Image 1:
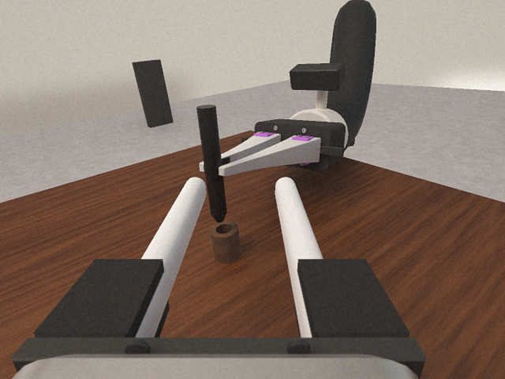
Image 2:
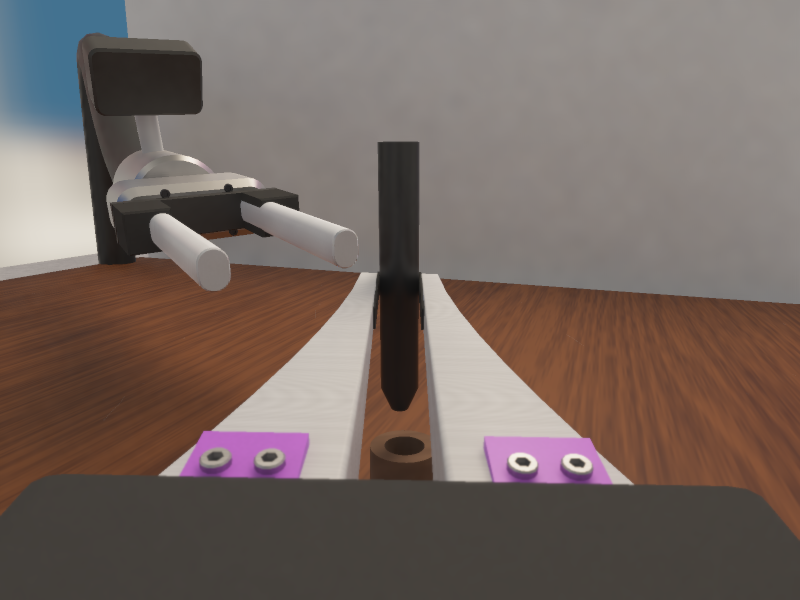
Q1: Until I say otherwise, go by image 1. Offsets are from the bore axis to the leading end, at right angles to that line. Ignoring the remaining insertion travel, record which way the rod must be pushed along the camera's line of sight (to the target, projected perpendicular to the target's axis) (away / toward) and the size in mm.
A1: Away, 5 mm

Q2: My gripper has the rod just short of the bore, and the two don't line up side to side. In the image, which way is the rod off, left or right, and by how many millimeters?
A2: Left, 2 mm

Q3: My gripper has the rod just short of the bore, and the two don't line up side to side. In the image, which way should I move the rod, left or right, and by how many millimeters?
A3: Right, 2 mm

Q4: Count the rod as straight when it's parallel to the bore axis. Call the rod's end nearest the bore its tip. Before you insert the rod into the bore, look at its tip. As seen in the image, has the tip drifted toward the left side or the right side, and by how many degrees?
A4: The left side, 1.9 degrees
